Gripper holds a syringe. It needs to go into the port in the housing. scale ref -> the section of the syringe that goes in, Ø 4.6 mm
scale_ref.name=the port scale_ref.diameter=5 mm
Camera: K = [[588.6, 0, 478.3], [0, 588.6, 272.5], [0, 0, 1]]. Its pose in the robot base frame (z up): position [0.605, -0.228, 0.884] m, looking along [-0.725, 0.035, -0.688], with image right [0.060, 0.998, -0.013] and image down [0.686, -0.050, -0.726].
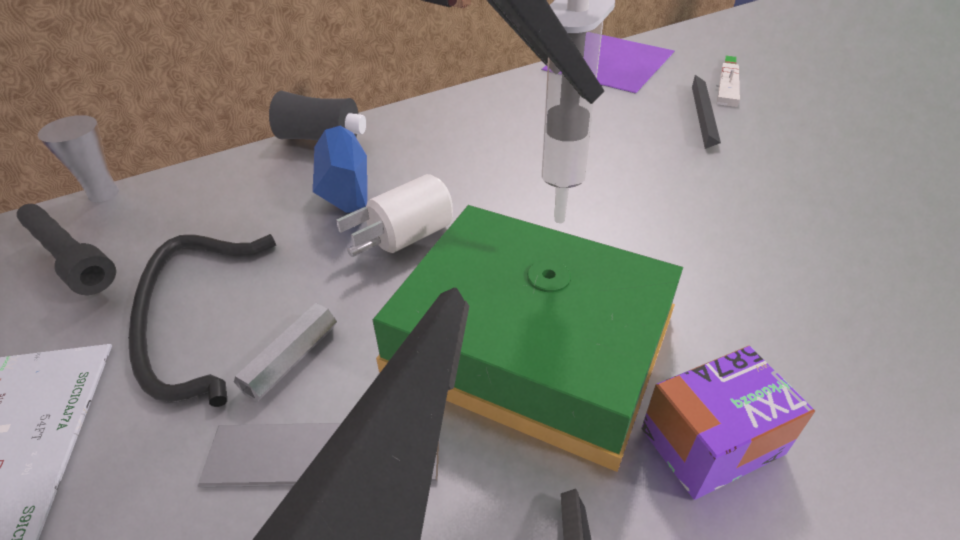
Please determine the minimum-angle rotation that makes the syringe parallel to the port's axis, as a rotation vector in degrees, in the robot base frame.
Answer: [0, 2, 0]
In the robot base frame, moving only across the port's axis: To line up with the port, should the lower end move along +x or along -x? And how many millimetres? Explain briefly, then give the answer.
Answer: Move right ≈ -1.8 mm, along [0.22, 0.98, 0.00]
Move farther from the camera ≈ -8.2 mm, along [-0.98, 0.22, 0.00]
x: -1.8 × 0.22 + -8.2 × -0.98 = 7.6 mm
Final answer: +x, 7.6 mm
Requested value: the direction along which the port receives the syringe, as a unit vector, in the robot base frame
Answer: [0.00, 0.00, -1.00]
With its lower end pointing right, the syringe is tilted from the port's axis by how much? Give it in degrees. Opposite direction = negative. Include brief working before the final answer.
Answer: Lower end at (559, 220)
50 mm back along its center line: (571, 84)
If it were straight, that would be at (573, 86)
The difference has a component of 2.5 px left
At about 3.42 px/mm, that's 2.5 / 3.42 = 0.7 mm
Its top leans asin(0.7 / 50) = 1° that way, so its lower end points right
Final answer: 1
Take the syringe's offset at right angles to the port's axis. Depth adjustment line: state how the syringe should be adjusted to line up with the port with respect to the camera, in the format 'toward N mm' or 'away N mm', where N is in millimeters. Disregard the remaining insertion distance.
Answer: toward 8.2 mm
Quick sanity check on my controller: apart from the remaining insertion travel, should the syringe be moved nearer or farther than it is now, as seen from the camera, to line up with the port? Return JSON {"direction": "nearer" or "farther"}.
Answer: {"direction": "nearer"}
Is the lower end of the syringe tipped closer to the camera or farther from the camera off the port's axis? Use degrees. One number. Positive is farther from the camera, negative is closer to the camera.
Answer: -1
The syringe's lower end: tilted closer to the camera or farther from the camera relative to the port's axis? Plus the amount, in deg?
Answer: Closer, 1 degree
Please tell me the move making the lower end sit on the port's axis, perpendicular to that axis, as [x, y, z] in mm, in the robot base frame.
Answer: [7.6, -3.6, 0.0]
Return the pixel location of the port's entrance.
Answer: (548, 274)
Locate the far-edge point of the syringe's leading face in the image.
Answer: (559, 217)
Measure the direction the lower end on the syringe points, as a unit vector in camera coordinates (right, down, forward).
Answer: [0.02, 0.74, 0.67]
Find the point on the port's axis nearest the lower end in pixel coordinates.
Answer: (552, 234)
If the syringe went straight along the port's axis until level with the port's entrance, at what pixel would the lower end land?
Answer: (555, 259)
